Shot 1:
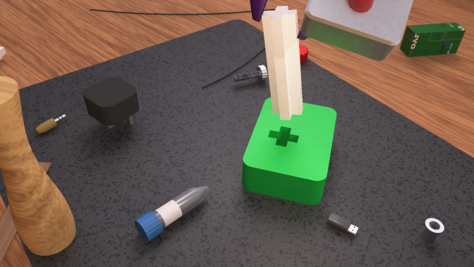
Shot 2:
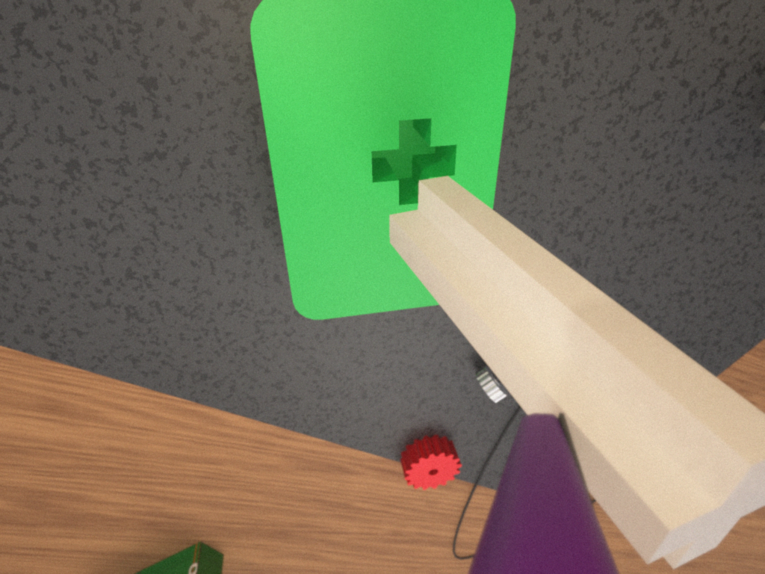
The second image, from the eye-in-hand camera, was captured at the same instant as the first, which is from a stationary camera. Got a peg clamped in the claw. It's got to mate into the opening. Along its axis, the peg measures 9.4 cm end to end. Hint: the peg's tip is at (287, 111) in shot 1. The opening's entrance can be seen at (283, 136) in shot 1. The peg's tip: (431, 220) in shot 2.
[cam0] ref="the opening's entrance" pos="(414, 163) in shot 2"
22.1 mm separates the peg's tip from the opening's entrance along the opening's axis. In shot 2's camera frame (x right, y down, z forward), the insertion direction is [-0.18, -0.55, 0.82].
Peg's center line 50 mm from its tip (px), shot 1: (283, 63)
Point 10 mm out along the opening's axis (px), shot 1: (284, 128)
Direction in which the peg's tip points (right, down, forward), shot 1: [0.15, 0.79, 0.60]
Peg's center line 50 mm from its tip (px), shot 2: (534, 320)
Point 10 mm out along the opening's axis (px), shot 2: (422, 174)
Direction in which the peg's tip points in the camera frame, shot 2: [-0.36, -0.53, 0.77]
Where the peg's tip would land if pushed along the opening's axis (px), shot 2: (413, 192)
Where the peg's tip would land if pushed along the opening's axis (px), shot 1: (285, 129)
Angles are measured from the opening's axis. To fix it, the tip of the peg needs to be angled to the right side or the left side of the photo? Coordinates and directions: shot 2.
It needs to be angled to the right side.
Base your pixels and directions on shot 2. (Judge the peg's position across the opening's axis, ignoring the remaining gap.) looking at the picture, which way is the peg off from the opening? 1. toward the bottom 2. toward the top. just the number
1
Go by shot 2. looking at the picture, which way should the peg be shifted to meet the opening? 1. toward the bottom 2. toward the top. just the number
2
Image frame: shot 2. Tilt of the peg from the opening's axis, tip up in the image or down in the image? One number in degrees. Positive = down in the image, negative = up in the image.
-1
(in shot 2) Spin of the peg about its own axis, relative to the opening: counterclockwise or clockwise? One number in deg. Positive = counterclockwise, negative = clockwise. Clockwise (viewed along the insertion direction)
0
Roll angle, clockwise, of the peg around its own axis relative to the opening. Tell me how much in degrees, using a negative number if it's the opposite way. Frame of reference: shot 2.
0
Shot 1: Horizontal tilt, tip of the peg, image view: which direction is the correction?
Left
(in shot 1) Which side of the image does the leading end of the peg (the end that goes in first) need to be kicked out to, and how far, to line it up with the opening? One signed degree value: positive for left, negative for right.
10°
